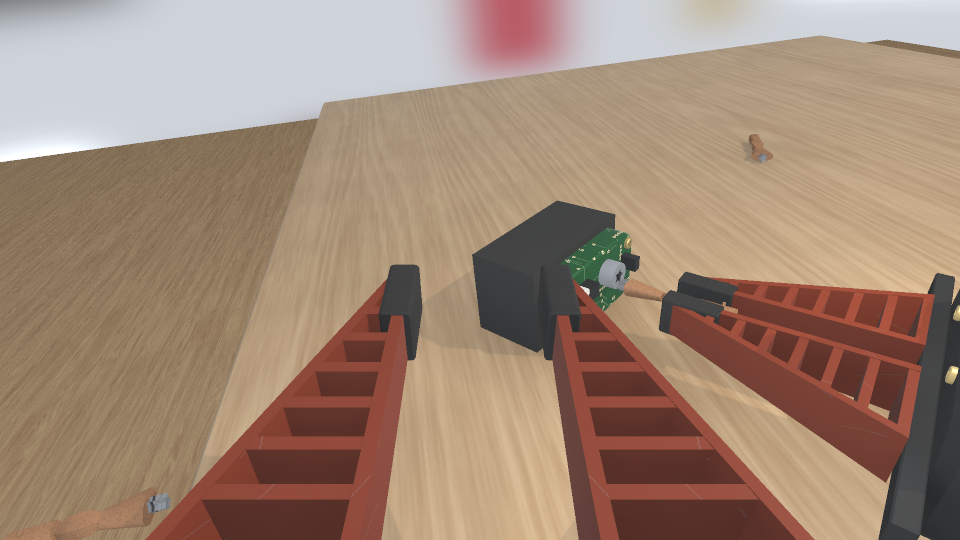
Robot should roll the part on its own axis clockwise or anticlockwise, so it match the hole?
anticlockwise
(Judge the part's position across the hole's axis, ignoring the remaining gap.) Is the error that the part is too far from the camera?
No
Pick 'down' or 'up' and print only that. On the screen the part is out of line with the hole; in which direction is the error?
down
